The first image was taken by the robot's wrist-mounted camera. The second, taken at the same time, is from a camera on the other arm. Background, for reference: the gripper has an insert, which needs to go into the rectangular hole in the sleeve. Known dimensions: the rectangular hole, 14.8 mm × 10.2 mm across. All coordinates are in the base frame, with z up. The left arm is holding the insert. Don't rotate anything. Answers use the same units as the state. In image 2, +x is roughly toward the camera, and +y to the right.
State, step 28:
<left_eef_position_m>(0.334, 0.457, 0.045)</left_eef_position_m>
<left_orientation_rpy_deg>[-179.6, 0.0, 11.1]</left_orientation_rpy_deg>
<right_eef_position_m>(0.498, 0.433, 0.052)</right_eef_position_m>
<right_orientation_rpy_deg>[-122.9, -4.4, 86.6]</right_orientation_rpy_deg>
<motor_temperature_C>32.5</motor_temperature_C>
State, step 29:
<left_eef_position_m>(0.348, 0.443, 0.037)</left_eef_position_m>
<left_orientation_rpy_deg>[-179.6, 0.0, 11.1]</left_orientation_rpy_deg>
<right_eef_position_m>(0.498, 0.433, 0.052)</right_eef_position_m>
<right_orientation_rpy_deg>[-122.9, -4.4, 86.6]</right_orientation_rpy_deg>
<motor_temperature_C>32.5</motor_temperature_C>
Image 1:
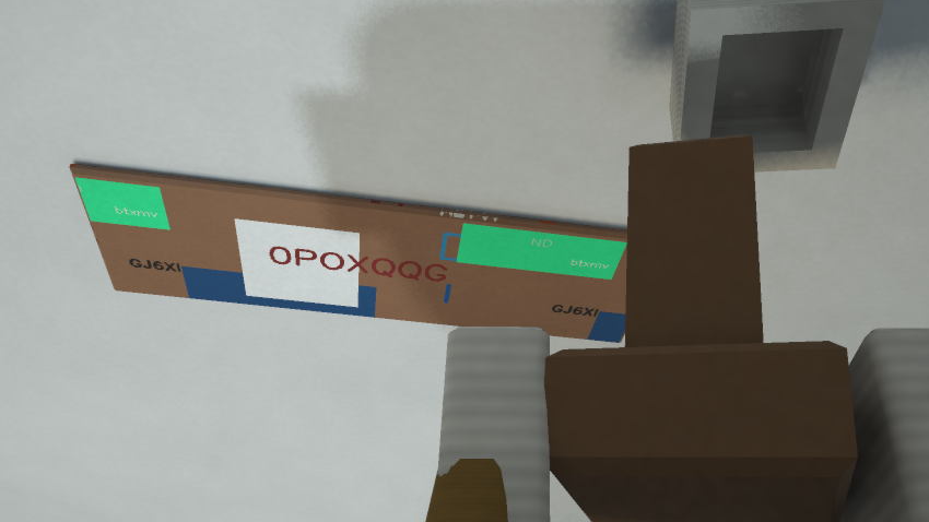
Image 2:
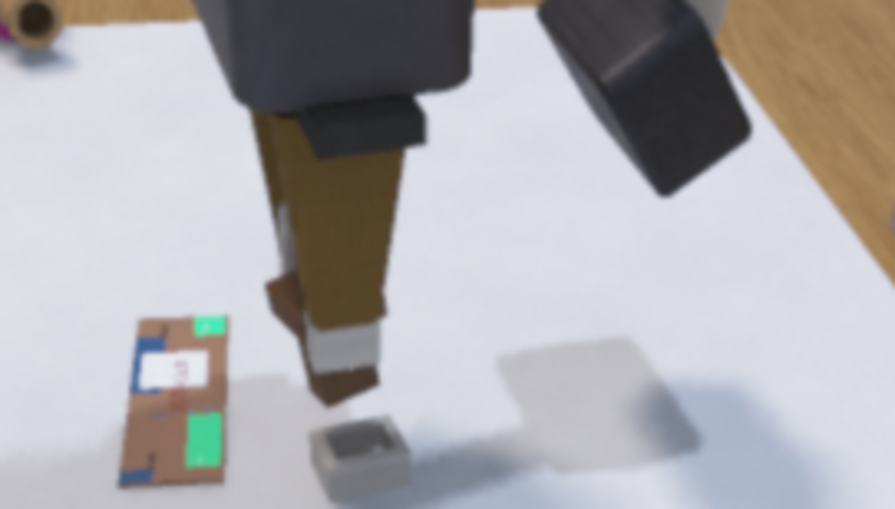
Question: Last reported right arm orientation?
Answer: [-122.9, -4.4, 86.6]
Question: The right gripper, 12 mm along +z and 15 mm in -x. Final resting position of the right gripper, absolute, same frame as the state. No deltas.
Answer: (0.483, 0.433, 0.064)
